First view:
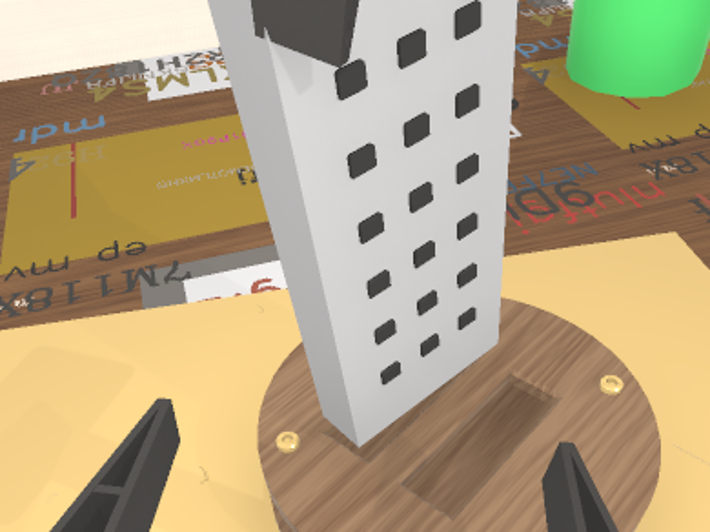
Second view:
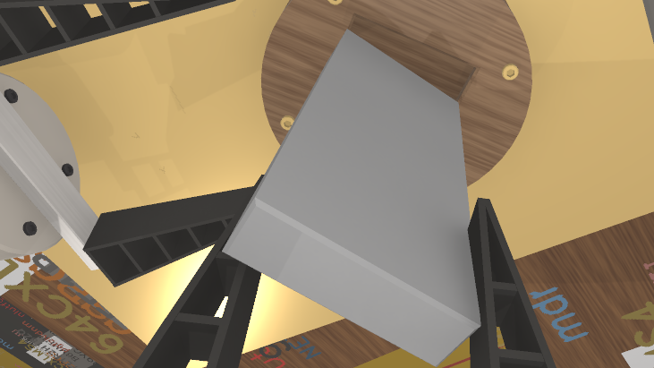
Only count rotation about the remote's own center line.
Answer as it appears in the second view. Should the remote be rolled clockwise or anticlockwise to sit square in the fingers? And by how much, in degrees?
27.2° anticlockwise

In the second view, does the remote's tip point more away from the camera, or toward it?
away

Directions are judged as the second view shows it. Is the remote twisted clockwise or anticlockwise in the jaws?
clockwise

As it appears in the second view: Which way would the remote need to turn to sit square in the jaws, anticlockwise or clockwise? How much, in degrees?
27.2° anticlockwise
